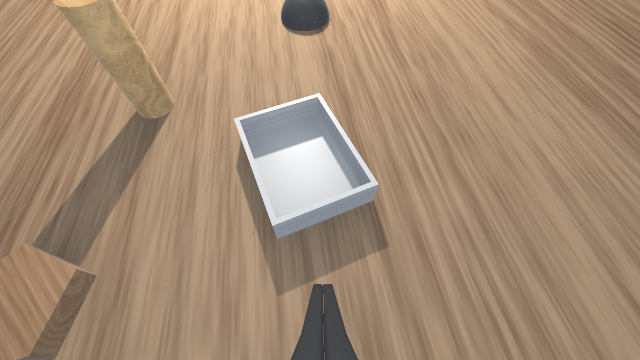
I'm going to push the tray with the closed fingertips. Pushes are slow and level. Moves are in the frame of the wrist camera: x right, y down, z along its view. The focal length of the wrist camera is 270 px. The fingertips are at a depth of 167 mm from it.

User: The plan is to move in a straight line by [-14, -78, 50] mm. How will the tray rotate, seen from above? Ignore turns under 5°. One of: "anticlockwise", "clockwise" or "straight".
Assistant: straight
